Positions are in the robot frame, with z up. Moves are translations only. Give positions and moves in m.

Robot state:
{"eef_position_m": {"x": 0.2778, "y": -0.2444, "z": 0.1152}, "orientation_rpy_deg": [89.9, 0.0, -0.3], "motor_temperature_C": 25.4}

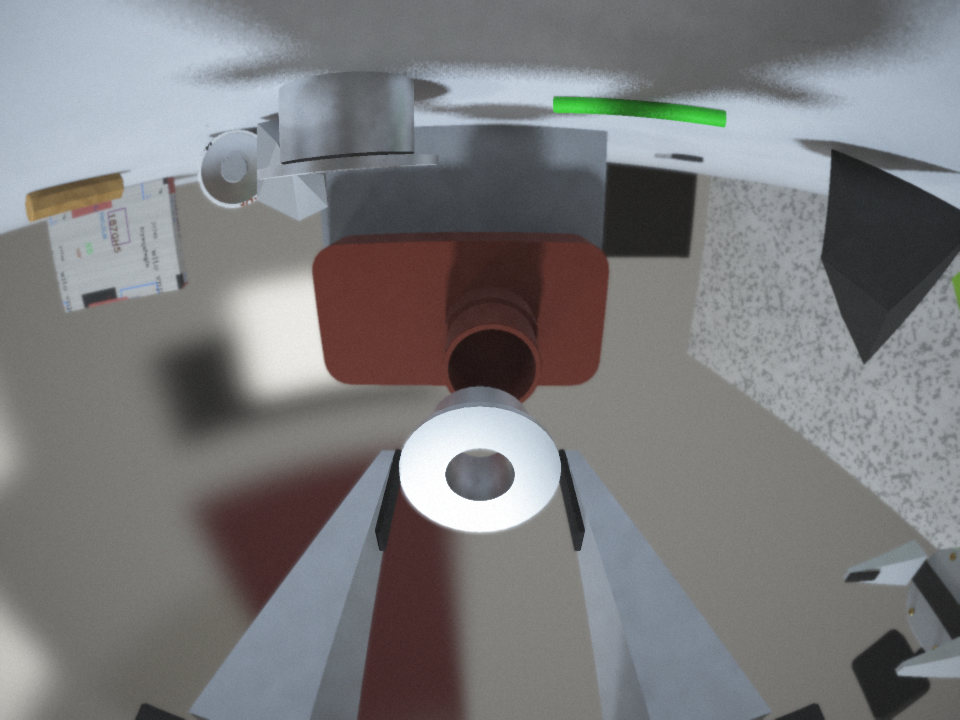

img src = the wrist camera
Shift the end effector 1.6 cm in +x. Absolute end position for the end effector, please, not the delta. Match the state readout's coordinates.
{"x": 0.2938, "y": -0.2444, "z": 0.1152}

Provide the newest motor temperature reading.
25.4 C
